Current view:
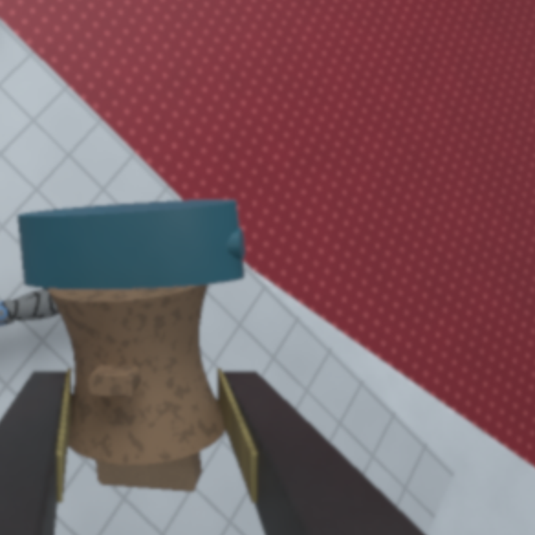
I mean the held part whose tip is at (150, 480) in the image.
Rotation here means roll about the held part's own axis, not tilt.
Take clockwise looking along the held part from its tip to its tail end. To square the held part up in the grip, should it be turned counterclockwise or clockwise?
clockwise
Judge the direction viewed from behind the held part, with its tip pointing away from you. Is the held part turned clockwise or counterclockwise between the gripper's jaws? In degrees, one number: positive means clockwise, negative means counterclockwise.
19
